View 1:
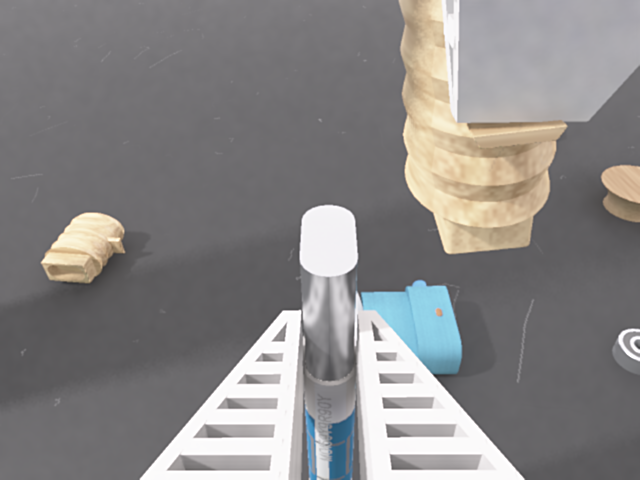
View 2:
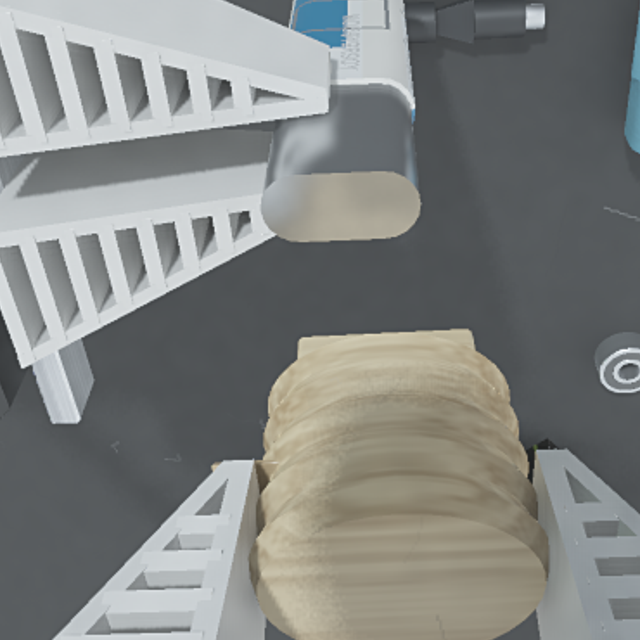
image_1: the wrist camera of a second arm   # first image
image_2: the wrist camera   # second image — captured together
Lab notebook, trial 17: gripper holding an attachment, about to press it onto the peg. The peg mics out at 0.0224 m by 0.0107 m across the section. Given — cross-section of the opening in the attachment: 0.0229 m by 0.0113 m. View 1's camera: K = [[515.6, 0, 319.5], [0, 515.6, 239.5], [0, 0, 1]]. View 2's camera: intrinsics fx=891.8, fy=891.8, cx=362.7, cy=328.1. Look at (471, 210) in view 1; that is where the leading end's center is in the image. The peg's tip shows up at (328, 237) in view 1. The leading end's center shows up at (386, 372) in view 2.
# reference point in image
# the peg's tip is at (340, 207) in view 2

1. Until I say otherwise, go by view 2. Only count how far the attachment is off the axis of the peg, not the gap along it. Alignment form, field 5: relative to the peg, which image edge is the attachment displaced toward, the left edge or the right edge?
Right edge
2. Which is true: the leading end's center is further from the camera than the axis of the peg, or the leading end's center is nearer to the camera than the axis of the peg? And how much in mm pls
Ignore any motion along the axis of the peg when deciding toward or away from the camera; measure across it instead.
further, 28.3 mm
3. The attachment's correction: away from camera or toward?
Toward the camera.
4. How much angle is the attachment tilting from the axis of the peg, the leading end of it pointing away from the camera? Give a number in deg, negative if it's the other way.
7
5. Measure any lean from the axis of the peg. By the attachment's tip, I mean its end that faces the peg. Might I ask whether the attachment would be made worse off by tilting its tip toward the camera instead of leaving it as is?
No
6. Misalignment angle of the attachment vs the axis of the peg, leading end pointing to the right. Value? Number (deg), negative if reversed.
-1
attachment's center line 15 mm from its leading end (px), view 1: (474, 142)
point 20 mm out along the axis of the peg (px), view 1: (327, 145)
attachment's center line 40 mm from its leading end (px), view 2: (399, 561)
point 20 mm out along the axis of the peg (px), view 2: (337, 290)
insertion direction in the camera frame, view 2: [0.00, -0.61, 0.79]
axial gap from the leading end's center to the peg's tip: 2.4 mm
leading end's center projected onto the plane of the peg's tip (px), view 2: (386, 362)
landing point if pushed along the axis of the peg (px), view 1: (469, 219)
